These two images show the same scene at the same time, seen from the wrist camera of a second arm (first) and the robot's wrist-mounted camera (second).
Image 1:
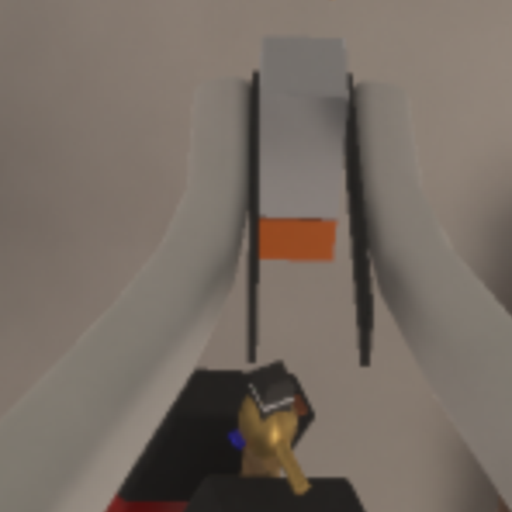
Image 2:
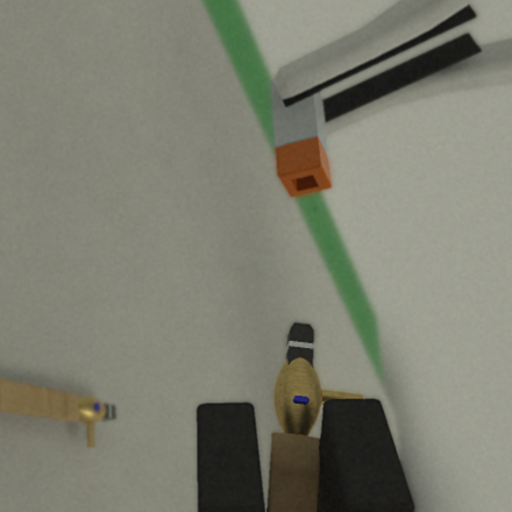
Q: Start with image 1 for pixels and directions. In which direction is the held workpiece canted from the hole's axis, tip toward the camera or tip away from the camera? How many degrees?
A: toward, 6 degrees

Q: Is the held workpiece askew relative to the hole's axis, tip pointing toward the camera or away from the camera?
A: toward

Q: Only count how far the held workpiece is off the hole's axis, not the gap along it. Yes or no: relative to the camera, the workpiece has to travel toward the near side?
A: Yes

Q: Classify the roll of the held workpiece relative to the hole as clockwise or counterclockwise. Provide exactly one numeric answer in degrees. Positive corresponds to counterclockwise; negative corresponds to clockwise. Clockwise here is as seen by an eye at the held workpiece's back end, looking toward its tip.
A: -25
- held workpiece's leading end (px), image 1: (274, 373)
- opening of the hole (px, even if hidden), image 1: (292, 232)
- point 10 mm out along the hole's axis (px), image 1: (288, 294)
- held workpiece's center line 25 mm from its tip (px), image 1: (260, 473)
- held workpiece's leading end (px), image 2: (300, 325)
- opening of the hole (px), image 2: (305, 183)
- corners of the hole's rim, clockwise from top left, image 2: (290, 180), (313, 174), (319, 186), (297, 191)
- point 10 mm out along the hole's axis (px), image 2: (309, 230)
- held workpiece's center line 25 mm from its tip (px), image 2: (293, 487)
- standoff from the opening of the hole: 27.7 mm
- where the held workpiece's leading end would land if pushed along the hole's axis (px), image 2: (289, 184)
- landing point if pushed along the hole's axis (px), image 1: (284, 213)
